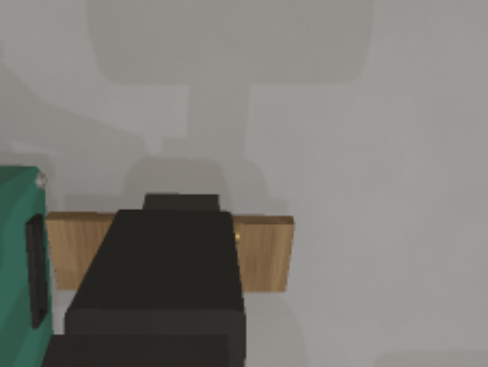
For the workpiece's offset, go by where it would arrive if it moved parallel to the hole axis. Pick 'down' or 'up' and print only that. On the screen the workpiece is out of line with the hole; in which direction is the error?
up

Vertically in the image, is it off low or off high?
High

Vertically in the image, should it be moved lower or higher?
Lower
